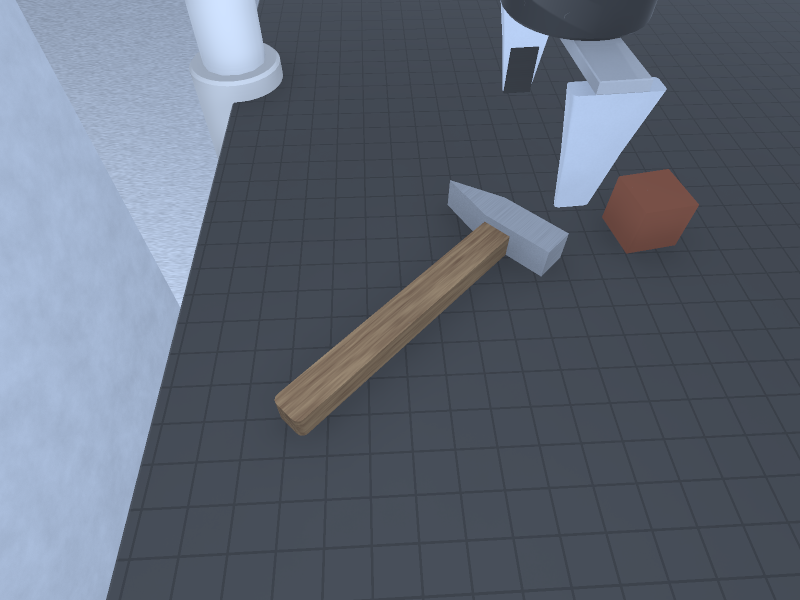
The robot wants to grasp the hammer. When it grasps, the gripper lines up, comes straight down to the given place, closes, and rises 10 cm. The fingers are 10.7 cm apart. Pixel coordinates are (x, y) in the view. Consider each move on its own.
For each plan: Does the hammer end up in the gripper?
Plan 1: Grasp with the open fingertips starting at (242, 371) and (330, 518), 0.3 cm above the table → No.
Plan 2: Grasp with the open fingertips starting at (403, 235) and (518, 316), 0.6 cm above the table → Yes.
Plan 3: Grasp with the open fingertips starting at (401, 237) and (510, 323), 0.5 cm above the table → Yes.
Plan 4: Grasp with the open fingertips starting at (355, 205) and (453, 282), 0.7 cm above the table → No.
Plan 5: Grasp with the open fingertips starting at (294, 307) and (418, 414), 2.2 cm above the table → No.
